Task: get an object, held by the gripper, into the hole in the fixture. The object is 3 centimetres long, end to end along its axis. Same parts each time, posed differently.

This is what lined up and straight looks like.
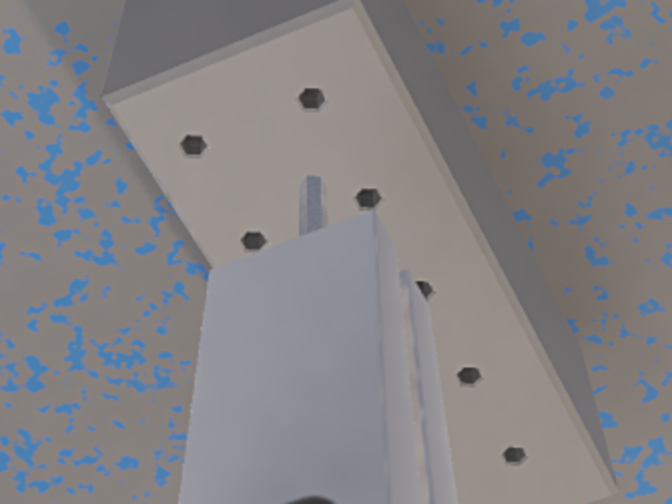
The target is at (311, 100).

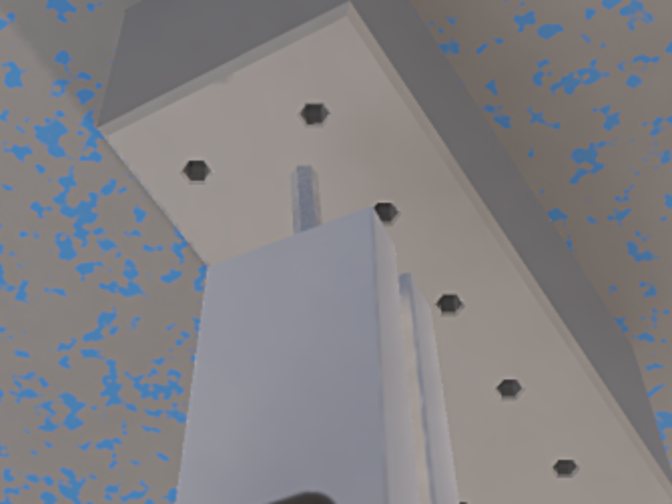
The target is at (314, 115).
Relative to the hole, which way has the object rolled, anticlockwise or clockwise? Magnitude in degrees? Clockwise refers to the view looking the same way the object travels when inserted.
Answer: 0°
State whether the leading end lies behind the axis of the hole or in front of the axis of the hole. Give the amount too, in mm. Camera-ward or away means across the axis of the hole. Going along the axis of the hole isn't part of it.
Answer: 1 mm behind
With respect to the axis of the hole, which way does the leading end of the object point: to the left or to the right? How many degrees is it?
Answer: 3° left
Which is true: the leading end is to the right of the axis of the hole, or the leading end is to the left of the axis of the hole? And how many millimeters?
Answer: 1 mm left
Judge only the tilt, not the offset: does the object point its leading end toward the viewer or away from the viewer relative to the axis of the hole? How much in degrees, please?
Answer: 4° toward

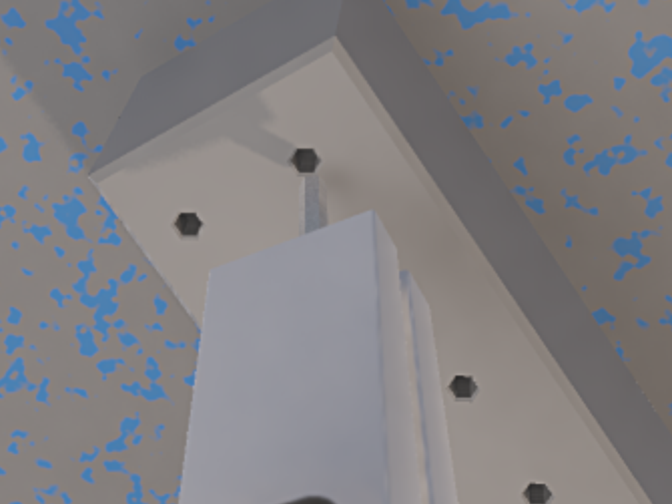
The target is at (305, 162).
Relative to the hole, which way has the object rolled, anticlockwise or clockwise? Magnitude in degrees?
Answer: 2° anticlockwise
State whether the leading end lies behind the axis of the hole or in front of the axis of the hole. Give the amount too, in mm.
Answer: 1 mm behind
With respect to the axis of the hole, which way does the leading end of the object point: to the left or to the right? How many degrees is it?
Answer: 8° left
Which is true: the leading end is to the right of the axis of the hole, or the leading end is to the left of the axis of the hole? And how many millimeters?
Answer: 1 mm right
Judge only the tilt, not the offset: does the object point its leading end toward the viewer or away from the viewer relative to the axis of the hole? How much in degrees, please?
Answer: 8° toward

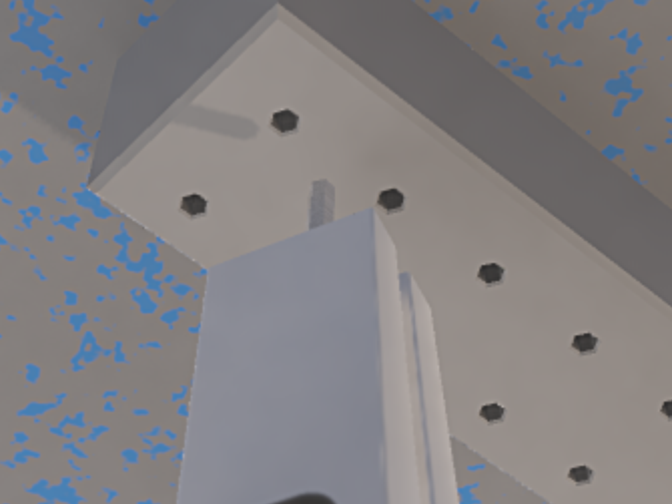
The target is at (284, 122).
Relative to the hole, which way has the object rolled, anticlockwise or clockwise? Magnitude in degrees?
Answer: 4° clockwise
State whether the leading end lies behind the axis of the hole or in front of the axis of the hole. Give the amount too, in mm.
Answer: 4 mm behind
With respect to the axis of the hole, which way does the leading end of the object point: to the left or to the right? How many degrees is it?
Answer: 3° right
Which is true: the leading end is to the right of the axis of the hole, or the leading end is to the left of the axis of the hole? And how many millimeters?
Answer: 5 mm right
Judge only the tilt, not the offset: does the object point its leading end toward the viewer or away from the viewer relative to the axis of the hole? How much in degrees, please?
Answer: 1° away

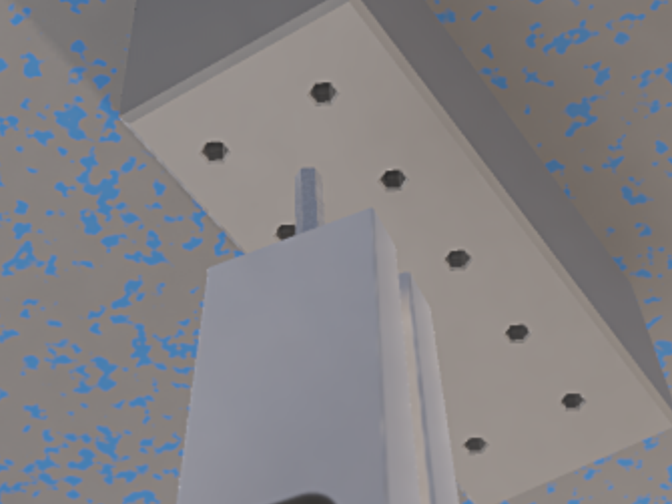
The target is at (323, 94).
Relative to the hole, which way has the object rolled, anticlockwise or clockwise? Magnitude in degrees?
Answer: 2° clockwise
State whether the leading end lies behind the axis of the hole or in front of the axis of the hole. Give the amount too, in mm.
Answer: 3 mm in front
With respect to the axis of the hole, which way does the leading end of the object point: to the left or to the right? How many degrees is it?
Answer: 1° right
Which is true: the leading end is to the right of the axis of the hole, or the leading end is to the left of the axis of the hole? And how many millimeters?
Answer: 3 mm left
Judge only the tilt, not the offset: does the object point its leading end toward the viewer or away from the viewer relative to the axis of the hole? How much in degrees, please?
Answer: 0°

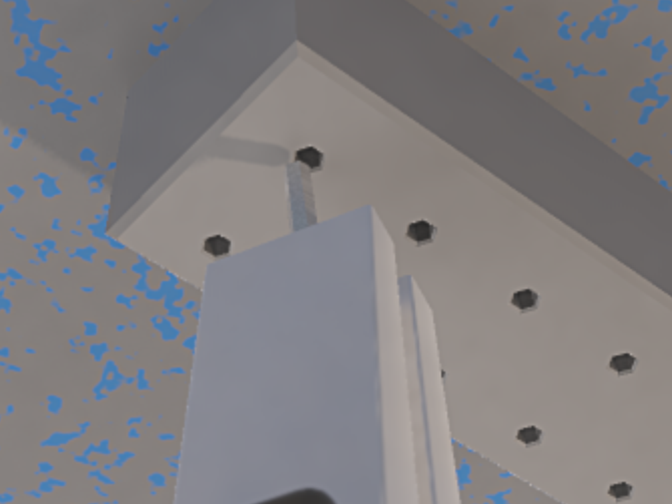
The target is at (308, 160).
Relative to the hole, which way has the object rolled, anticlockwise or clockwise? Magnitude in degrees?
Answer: 1° clockwise
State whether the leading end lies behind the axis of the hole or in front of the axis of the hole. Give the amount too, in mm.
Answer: 0 mm
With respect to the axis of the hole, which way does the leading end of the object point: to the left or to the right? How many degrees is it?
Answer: 4° left
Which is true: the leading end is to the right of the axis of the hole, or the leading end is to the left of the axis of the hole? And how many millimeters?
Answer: 2 mm left
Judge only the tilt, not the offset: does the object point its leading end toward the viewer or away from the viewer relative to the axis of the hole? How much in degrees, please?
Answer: 4° toward

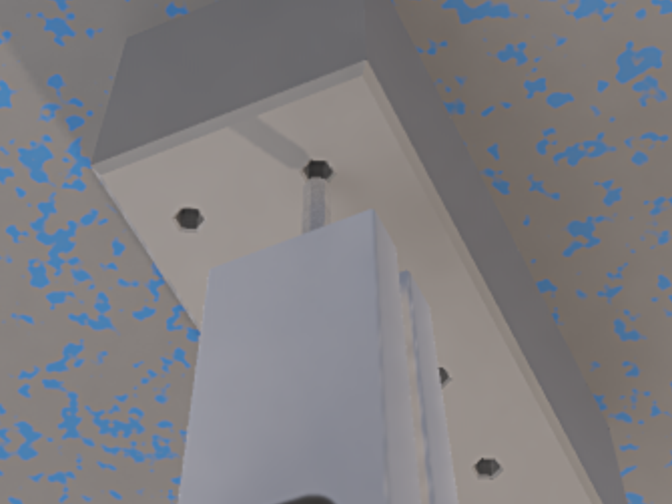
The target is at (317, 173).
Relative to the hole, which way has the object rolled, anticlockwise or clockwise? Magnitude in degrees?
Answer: 0°
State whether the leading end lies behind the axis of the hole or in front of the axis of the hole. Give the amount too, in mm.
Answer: 0 mm
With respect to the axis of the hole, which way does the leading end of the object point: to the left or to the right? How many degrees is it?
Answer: 0°
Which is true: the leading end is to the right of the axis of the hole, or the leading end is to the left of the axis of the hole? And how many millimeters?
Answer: 0 mm
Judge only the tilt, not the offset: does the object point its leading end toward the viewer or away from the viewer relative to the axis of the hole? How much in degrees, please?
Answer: 0°

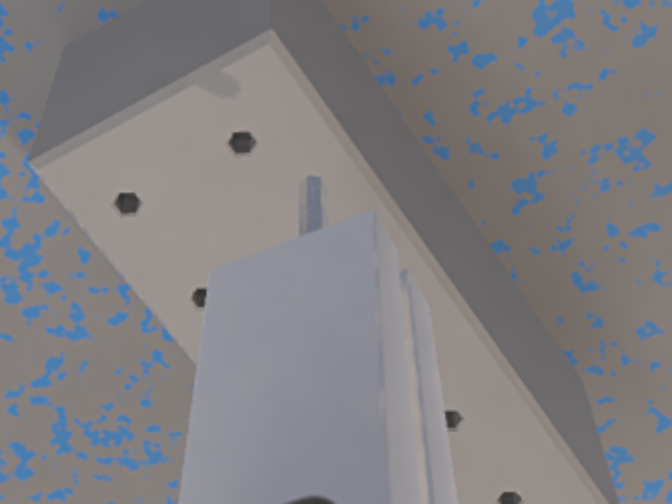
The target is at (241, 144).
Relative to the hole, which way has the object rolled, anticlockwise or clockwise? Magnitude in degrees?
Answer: 6° clockwise
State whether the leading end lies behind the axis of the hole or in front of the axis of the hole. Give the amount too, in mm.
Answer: 1 mm in front
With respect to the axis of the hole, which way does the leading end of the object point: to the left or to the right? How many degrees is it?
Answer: 1° right
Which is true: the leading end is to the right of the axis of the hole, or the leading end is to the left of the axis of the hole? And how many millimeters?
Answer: 9 mm right
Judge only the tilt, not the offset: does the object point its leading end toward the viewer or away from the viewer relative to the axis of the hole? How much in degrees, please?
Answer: 3° toward
